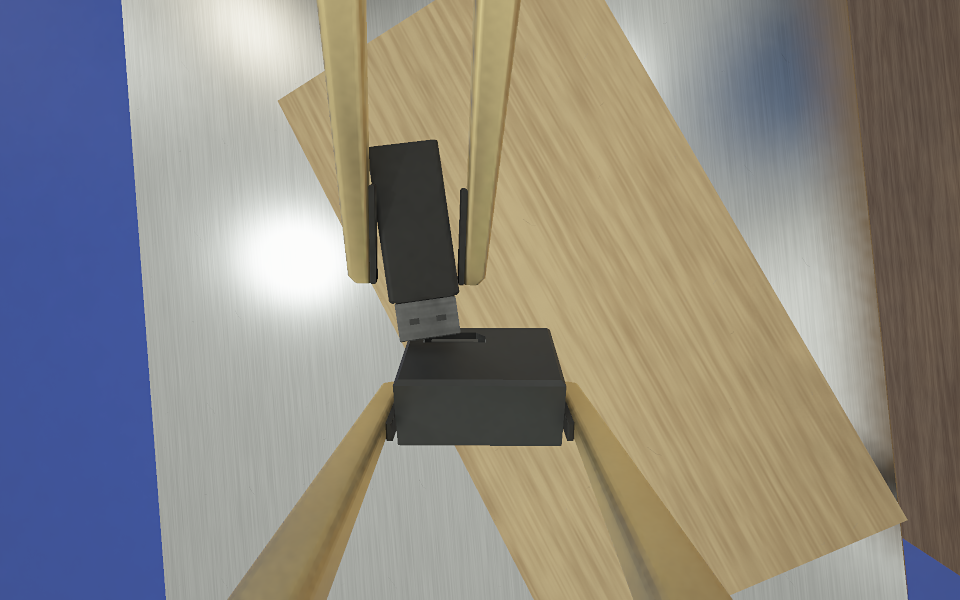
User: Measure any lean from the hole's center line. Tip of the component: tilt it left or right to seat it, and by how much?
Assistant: Left by 6.1°
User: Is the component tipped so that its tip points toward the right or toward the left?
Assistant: Its tip points toward the right.
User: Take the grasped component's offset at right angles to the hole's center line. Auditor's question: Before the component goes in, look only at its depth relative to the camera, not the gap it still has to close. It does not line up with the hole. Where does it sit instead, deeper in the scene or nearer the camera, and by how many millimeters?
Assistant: Nearer the camera, 3 mm
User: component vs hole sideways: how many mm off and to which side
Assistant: 6 mm, left
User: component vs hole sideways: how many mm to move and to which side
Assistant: 6 mm, right
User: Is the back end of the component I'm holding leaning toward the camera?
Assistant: No.
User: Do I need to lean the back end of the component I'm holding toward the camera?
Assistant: Yes.
